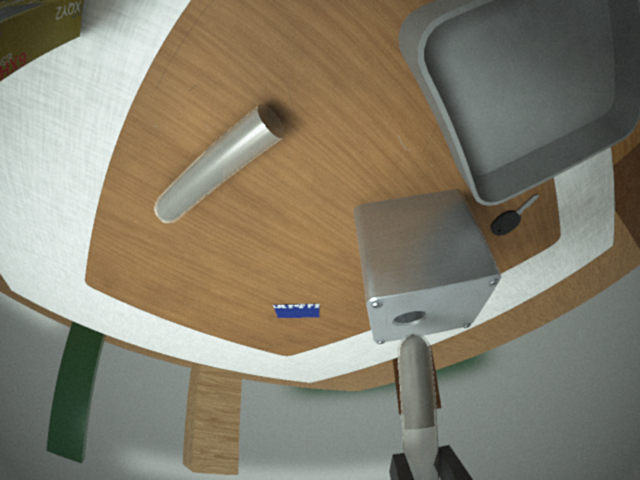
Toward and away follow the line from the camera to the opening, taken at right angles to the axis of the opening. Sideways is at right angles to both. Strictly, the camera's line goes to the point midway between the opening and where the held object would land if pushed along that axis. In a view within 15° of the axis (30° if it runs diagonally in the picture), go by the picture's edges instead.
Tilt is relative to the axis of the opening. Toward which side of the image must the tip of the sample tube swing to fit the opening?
Left
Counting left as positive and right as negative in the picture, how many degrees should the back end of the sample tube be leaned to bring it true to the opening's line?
-4°
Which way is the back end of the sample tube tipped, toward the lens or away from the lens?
Away from the lens
